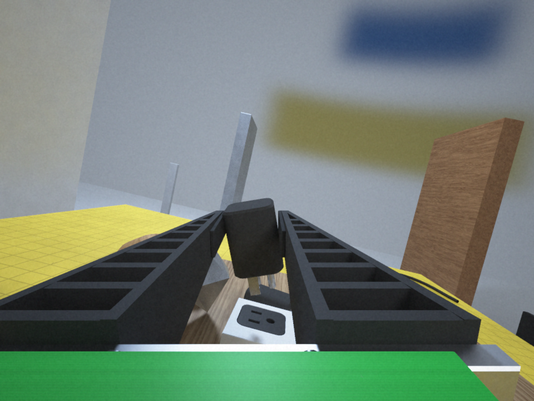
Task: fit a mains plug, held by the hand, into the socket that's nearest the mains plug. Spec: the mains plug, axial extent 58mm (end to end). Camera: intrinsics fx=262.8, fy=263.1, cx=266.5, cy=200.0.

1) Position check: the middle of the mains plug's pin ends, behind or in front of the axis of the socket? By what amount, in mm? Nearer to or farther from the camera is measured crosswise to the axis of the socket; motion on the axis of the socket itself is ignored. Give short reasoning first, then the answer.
Tip at (263, 288), socket at (262, 318)
Gap along the axis ≈ 24.7 mm
Pushed straight in, it lands at (255, 323)
Its miss has a component of 6.5 px toward the viewer
Scale that way ≈ 0.76 px/mm
Offset = 6.5 / 0.76 = 8.6 mm
=> in front, 8.6 mm
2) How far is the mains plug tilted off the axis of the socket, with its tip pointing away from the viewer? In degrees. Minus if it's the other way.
10
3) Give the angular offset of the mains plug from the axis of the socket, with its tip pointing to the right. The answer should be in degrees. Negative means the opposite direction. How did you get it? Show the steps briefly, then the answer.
Tip at (263, 288)
50 mm back along its center line: (250, 216)
If it were straight, that would be at (280, 215)
The difference has a component of 28.4 px to the left
At about 1.56 px/mm, that's 28.4 / 1.56 = 18.2 mm
Its top leans asin(18.2 / 50) = 21° that way, so its tip points to the right
=> 21
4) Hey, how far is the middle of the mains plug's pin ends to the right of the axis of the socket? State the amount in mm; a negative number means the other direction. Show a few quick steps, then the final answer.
Tip at (263, 288), socket at (262, 318)
Gap along the axis ≈ 24.7 mm
Pushed straight in, it lands at (255, 323)
Its miss has a component of 5.4 px to the left
Scale that way ≈ 1.46 px/mm
Offset = 5.4 / 1.46 = 3.7 mm
=> -3.7
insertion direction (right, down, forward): [-0.22, 0.97, 0.07]
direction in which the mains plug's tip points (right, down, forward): [0.16, 0.97, 0.19]
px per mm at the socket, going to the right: 1.4
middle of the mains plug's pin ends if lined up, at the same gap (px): (270, 285)
